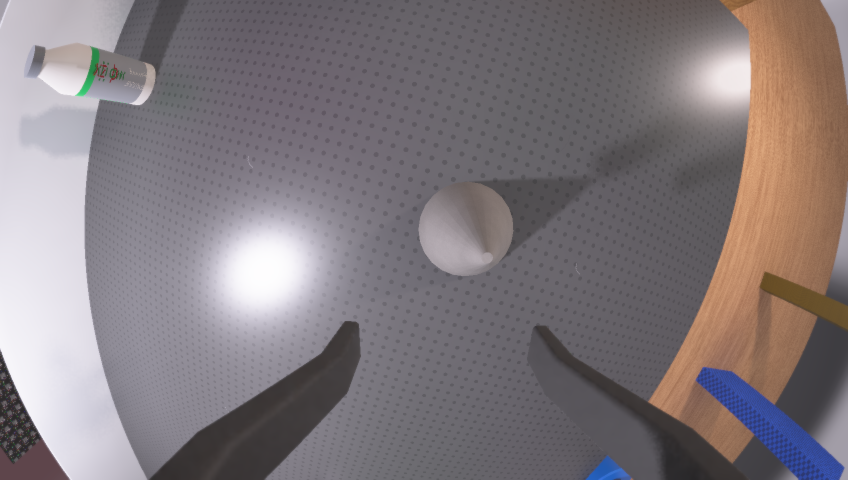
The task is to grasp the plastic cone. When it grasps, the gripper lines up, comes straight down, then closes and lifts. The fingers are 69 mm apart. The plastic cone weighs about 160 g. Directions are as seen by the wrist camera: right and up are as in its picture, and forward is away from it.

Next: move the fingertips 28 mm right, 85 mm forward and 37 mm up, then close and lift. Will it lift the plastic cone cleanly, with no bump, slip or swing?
Yes

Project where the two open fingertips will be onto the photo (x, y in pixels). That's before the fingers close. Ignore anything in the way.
(427, 245) and (528, 249)

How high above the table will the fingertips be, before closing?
60 mm
